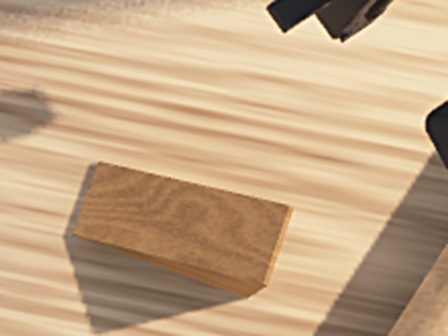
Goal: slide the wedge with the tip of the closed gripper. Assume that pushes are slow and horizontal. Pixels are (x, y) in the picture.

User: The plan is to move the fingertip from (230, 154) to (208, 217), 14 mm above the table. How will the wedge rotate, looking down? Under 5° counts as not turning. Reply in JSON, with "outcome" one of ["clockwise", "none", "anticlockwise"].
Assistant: {"outcome": "none"}

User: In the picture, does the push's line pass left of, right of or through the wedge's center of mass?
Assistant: Through it

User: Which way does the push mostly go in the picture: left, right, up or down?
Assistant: down
